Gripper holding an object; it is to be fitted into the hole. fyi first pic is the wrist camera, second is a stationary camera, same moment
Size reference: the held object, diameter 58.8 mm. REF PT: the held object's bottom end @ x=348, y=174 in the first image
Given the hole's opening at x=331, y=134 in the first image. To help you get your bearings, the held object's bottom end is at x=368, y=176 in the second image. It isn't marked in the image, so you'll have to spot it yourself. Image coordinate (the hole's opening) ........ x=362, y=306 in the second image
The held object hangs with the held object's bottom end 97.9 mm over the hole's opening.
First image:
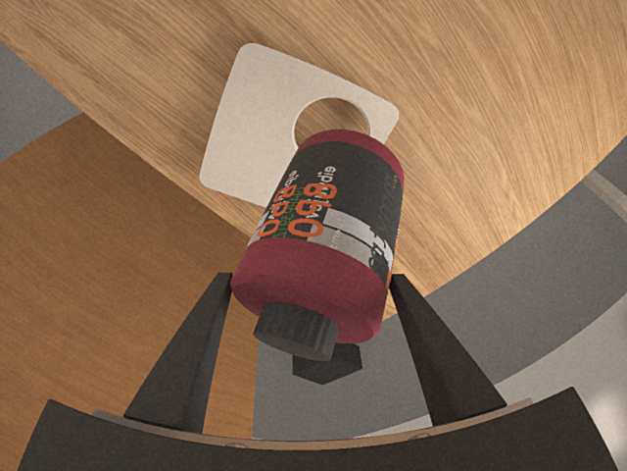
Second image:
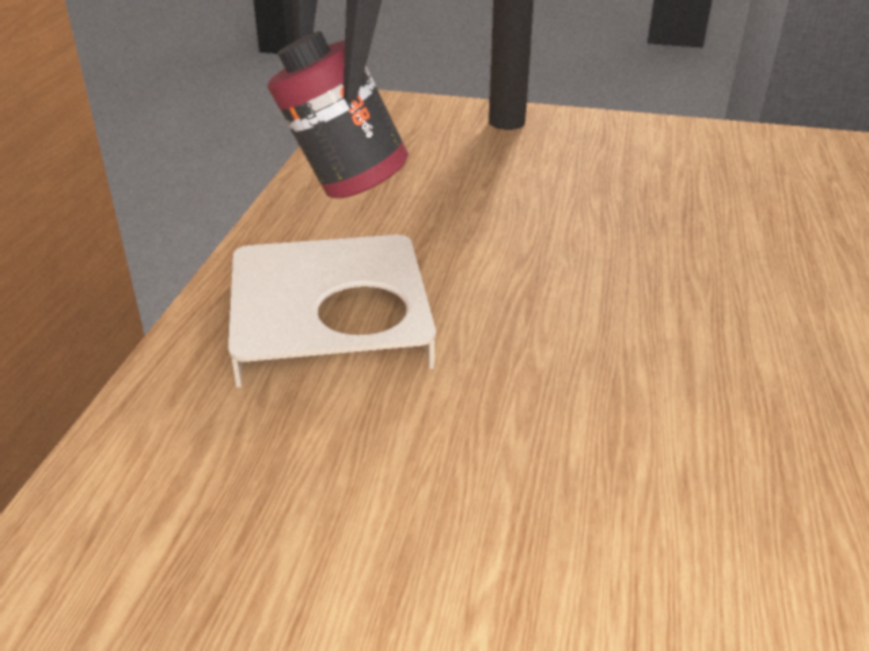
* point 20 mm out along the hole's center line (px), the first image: x=333, y=141
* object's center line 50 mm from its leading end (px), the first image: x=322, y=254
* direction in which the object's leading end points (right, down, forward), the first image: [0.29, -0.79, 0.53]
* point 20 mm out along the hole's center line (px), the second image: x=360, y=282
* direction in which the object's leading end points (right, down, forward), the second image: [0.41, 0.79, 0.45]
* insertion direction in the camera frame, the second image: [-0.01, 0.81, 0.59]
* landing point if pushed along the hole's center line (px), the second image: x=373, y=302
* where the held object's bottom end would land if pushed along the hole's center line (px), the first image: x=331, y=123

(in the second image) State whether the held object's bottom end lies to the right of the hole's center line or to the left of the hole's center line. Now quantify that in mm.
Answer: right, 8 mm

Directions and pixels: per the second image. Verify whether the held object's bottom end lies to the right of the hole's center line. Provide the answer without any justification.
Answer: yes

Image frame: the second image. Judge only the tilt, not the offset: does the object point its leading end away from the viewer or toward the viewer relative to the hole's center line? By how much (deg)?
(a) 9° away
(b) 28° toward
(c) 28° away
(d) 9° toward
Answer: d

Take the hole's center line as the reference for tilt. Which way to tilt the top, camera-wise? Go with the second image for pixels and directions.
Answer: Toward the camera.

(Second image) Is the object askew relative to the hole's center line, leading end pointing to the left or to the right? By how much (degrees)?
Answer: right, 24°

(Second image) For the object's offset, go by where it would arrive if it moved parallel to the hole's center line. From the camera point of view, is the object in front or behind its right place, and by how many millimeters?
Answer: Behind, 5 mm

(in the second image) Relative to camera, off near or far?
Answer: Far
